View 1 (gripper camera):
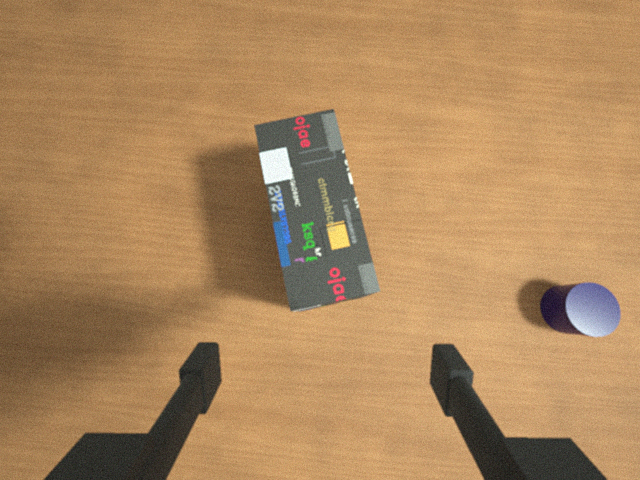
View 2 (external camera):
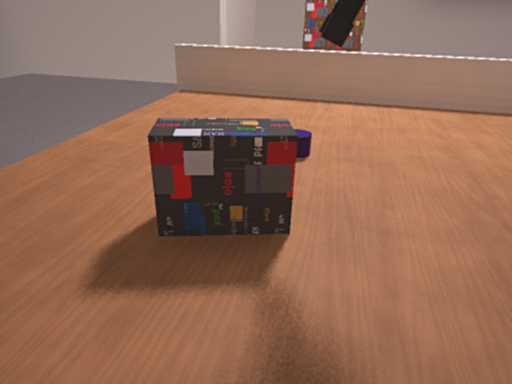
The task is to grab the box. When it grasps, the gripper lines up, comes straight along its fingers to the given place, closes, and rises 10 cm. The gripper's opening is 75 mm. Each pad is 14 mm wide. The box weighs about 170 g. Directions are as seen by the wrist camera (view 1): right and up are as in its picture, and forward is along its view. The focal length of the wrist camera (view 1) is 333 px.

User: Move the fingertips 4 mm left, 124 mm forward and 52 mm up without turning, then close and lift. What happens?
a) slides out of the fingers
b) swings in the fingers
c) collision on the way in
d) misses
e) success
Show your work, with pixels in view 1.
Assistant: Open fingertips: (266, 228) and (368, 229)
Their height above the table: 64 mm
Way in: clear.
The fingers overlap it by 42 mm from their tips.
Width at the pads: 60 mm
Once gripped, the pads press on it about 10° from head-on.
Weight: about 170 g
Center of mass: (315, 223)
The pads can hold that.
Answer: e
